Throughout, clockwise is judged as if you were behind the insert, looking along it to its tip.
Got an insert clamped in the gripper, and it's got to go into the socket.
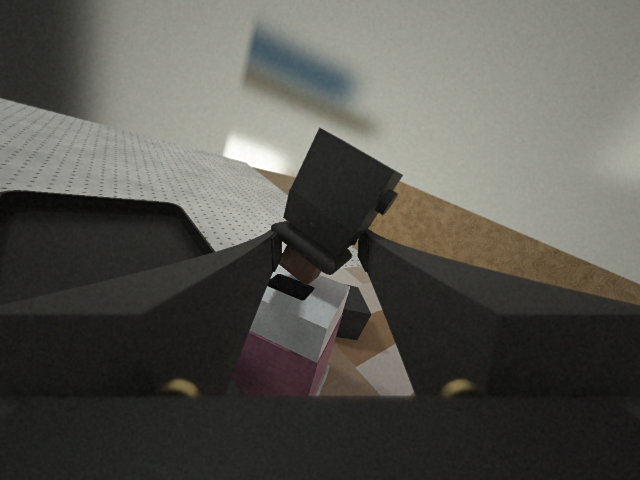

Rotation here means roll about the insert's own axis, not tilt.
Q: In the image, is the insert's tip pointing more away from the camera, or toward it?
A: away

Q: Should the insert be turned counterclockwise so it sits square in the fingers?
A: yes

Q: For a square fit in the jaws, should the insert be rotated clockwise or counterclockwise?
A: counterclockwise
